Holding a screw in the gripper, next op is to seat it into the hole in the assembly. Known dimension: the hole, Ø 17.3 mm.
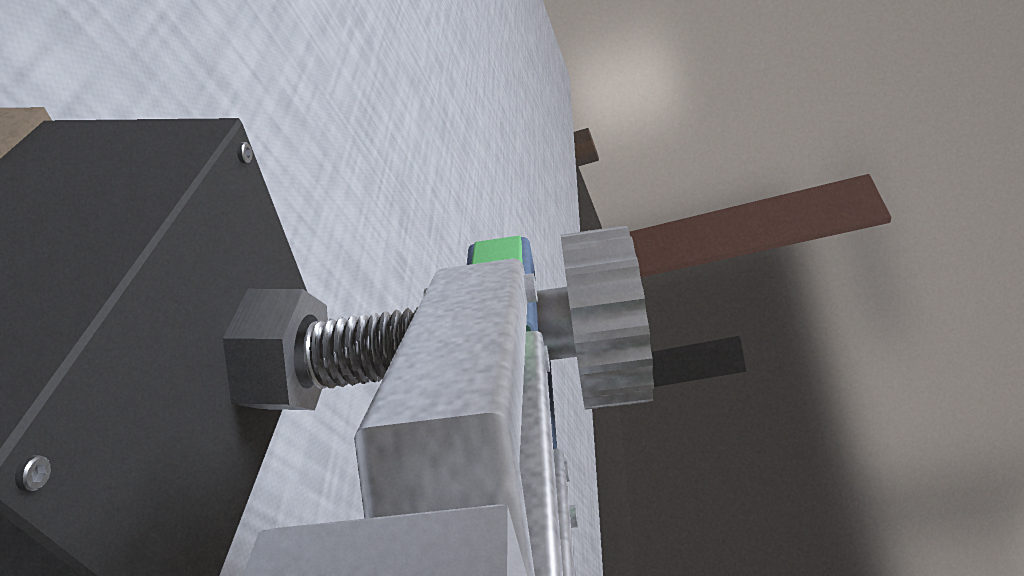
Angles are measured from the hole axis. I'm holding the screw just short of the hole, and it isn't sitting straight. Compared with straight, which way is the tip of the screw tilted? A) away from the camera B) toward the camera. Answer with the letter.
A
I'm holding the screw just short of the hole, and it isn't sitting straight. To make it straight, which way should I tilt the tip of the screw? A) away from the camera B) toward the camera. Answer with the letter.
B
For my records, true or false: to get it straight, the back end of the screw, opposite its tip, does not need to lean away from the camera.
False
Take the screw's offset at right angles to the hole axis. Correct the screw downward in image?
No
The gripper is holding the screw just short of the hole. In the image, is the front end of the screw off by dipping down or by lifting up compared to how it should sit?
down
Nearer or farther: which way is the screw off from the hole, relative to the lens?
Nearer
